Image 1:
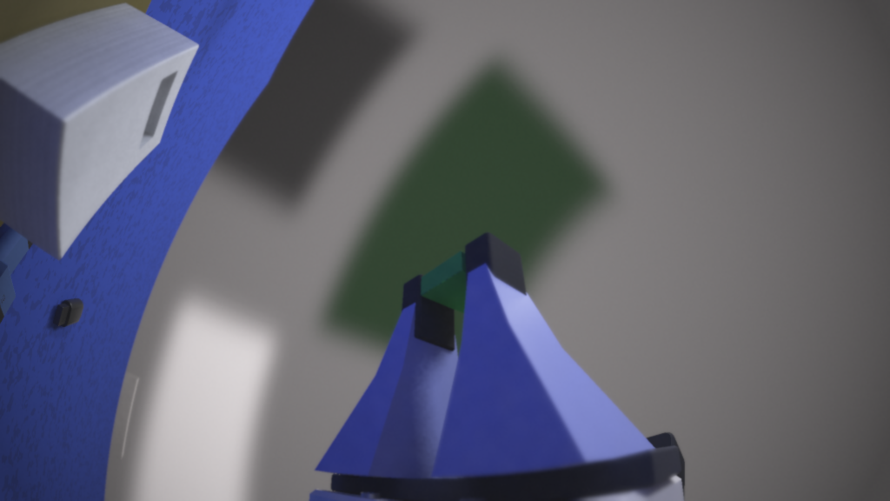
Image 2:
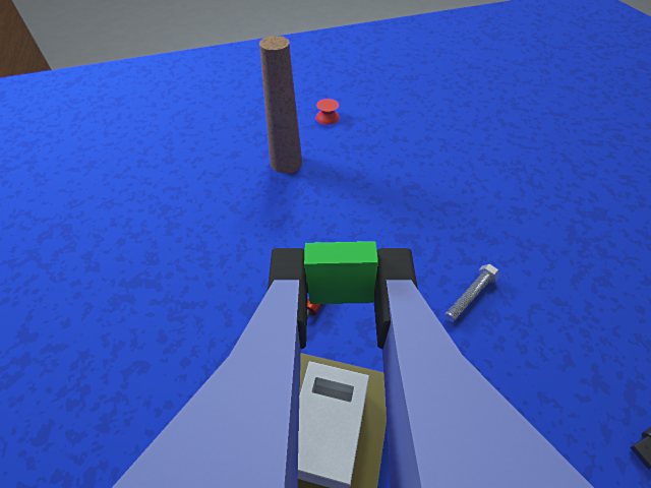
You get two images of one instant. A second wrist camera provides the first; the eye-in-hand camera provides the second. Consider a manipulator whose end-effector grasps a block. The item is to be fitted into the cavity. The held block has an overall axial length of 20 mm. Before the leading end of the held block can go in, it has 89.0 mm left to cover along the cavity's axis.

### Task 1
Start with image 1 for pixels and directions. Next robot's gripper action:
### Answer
Turn the block 13.6° clockwise, as seen from its rear end. Move the block 0.9 mm up in the image and 0.6 mm towards the camera. Then push it straight in.
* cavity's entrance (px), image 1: [156, 110]
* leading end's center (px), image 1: [439, 273]
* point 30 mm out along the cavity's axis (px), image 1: [258, 169]
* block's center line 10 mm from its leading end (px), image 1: [464, 285]
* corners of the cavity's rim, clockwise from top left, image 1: [161, 79], [178, 70], [153, 136], [138, 150]
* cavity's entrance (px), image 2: [332, 389]
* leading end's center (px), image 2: [341, 293]
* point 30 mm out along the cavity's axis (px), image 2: [334, 366]
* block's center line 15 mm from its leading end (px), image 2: [340, 264]
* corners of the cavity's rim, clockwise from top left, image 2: [315, 376], [354, 386], [351, 402], [311, 392]
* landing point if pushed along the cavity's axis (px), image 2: [335, 390]
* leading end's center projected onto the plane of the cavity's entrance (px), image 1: [155, 114]
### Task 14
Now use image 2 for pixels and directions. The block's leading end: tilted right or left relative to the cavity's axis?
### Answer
right
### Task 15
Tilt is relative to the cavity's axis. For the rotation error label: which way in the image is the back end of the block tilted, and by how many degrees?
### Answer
Left, 2.2°
